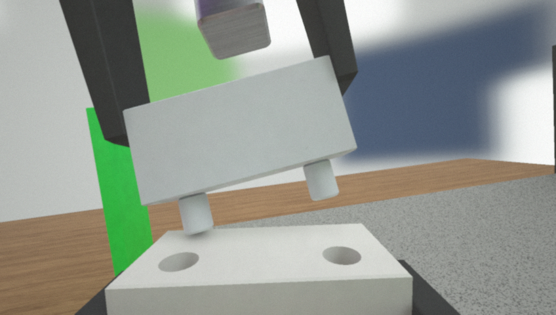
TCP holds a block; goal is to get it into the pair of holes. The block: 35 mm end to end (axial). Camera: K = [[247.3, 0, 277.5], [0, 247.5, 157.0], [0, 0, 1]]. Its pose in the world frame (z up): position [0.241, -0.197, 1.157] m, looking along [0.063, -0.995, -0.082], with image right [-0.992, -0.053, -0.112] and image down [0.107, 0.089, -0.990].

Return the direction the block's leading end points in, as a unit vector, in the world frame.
[-0.16, 0.18, -0.97]
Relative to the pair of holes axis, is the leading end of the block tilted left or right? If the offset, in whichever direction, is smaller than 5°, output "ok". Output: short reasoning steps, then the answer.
Leading end at (262, 214)
30 mm back along its center line: (236, 108)
If it were straight, that would be at (258, 99)
The difference has a component of 23.3 px left
At about 3.76 px/mm, that's 23.3 / 3.76 = 6.2 mm
Its tail end leans asin(6.2 / 30) = 12° that way, so its leading end points right
Answer: Right
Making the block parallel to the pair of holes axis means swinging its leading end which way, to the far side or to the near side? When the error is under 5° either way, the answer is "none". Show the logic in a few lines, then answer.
If it were straight, the block would be seen about 71° from end-on
It's seen about 85° from end-on
Its tail end leans 85 - 71 = 14° to the far side, so its leading end points to the near side
Answer: Far side
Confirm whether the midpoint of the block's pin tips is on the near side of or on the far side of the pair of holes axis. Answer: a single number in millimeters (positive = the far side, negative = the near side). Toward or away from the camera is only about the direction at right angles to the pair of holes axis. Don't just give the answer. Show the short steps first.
Leading end at (262, 214), pair of holes at (260, 258)
Gap along the axis ≈ 5.0 mm
Pushed straight in, it lands at (263, 232)
Its miss has a component of 25.0 px to the far side
Scale that way ≈ 1.84 px/mm
Offset = 25.0 / 1.84 = 13.6 mm
Answer: 13.6
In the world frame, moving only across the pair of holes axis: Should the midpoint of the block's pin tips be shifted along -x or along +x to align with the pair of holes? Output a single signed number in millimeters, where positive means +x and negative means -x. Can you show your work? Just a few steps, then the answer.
Move right ≈ -0.9 mm, along [-0.99, -0.13, -0.08]
Move to the far side ≈ -13.6 mm, along [0.13, -0.99, 0.02]
x: -0.9 × -0.99 + -13.6 × 0.13 = -0.9 mm
Answer: -0.9
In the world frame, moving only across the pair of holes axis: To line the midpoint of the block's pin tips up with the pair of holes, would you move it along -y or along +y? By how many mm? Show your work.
Move right ≈ -0.9 mm, along [-0.99, -0.13, -0.08]
Move to the far side ≈ -13.6 mm, along [0.13, -0.99, 0.02]
y: -0.9 × -0.13 + -13.6 × -0.99 = 13.6 mm
Answer: +y, 13.6 mm
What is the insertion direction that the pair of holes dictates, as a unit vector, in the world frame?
[0.08, -0.01, -1.00]
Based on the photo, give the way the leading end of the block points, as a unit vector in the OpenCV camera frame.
[0.26, 0.96, -0.11]
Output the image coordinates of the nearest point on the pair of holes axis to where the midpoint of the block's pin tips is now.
(259, 235)
